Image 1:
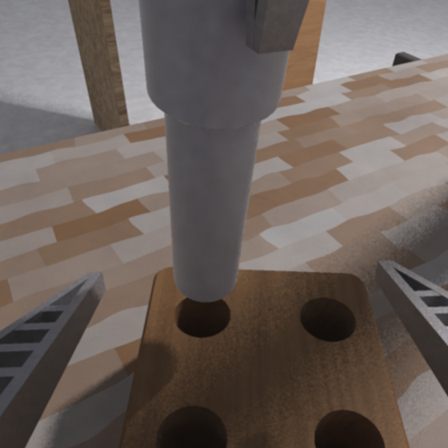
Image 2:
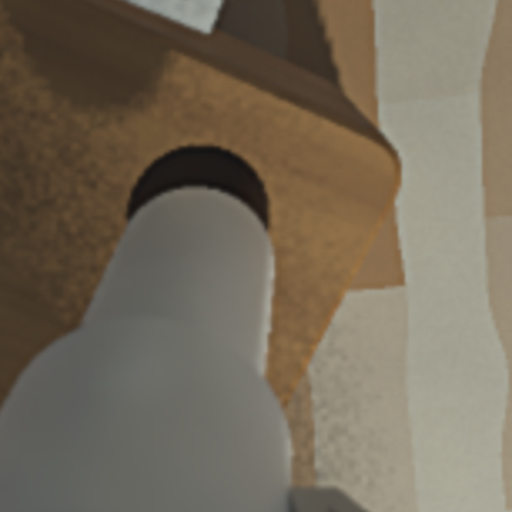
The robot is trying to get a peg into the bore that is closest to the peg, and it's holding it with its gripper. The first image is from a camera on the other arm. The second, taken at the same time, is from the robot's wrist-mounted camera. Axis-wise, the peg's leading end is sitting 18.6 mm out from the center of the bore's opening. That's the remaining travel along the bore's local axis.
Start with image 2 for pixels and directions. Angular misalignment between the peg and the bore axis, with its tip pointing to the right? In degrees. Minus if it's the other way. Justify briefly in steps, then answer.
Tip at (196,261)
50 mm back along its center line: (156,411)
If it were straight, that would be at (237,415)
The difference has a component of 77.1 px to the left
At about 11.08 px/mm, that's 77.1 / 11.08 = 7.0 mm
Its rear end leans asin(7.0 / 50) = 8° that way, so its tip points to the right
Answer: 8
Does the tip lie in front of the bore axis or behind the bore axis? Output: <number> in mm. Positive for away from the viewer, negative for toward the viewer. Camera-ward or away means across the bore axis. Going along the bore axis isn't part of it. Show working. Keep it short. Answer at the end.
Image 2: tip at (196,261), bore at (198,216)
Image 1: tip at (205,279), bore at (202,314)
Let g be the gap along the axis, d the offset away from image 2's camera, and s the offset to the right in image 2
s ≈ -1.8 mm
In image 2 it looks 5.0 mm out along the axis: 0.26 g + 0.97 d + 0.02 s = 5.0
In image 1 it looks 10.6 mm out along the axis: 0.63 g + 0.45 d + 0.64 s = 10.6
Solving: g = 18.5 mm, d = 0.2 mm
Answer: 0.2
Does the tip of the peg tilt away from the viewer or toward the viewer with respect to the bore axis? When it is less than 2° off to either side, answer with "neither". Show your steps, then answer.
Tip at (196,261)
50 mm back along its center line: (156,411)
If it were straight, that would be at (237,415)
The difference has a component of 25.0 px toward the viewer
At about 10.18 px/mm, that's 25.0 / 10.18 = 2.5 mm
Its rear end leans asin(2.5 / 50) = 3° that way, so its tip points away from the viewer
Answer: Away
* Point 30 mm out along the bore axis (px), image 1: (200,248)
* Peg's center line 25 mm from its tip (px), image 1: (208,222)
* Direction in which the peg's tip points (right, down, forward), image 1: [-0.10, 0.58, 0.81]
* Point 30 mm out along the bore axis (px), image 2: (218,283)
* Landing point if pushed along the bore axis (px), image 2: (185,222)
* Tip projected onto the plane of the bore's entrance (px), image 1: (206,317)
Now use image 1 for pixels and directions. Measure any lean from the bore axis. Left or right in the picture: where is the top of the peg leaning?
Right
